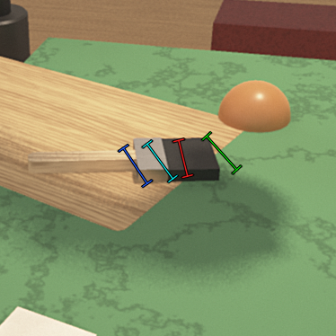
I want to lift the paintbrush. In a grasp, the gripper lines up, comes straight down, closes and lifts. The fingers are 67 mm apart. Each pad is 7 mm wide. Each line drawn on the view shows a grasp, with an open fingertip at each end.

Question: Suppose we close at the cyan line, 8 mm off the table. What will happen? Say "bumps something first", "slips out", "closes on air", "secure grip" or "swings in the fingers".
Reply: bumps something first
